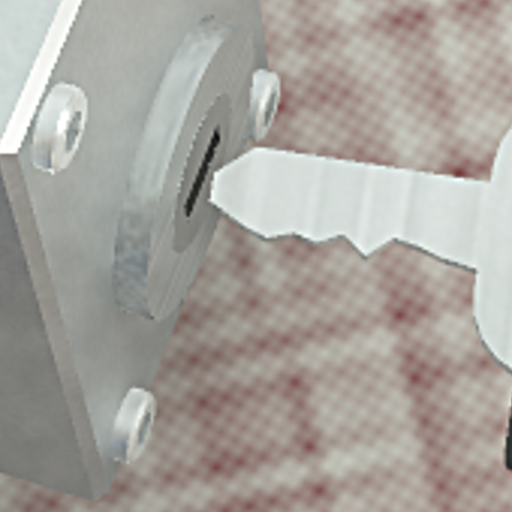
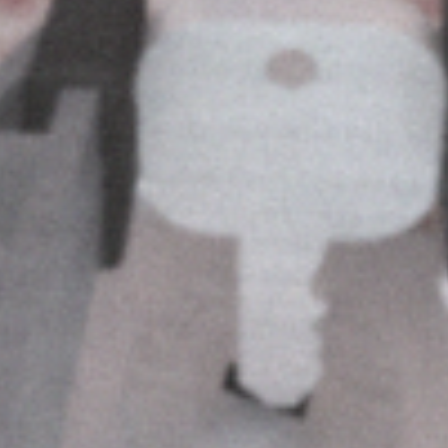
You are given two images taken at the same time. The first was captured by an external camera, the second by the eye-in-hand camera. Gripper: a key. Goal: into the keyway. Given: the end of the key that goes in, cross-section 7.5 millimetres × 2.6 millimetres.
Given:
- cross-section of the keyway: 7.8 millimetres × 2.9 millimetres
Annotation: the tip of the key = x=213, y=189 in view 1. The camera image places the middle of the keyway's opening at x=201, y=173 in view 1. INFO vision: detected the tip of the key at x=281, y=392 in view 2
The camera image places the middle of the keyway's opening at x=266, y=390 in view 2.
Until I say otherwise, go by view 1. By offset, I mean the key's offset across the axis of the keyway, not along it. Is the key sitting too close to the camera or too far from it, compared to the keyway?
Too close
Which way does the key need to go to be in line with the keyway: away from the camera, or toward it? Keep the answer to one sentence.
It needs to go away from the camera.
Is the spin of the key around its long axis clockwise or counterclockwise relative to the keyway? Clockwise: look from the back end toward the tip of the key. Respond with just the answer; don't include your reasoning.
Counterclockwise
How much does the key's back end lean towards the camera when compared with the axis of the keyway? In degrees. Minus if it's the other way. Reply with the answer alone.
-7
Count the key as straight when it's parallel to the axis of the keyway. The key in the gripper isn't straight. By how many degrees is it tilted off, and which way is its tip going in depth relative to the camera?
7°, tip toward the camera
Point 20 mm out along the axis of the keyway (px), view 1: x=436, y=241
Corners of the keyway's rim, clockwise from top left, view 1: x=216, y=123, x=219, y=139, x=186, y=222, x=183, y=206
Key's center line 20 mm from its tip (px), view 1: x=458, y=226
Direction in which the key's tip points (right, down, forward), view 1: [-0.99, -0.15, 0.02]
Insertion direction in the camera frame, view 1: [-0.95, -0.27, 0.15]
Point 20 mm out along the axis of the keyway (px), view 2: x=305, y=260
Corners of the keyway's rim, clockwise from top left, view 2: x=229, y=360, x=312, y=391, x=303, y=420, x=219, y=389
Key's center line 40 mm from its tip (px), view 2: x=292, y=55
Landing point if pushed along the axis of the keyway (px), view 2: x=279, y=401
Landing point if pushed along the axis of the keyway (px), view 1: x=195, y=184
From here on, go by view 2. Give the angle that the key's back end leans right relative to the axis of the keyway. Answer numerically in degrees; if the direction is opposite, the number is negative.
-10
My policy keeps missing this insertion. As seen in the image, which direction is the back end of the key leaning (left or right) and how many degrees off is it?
Left, 10 degrees
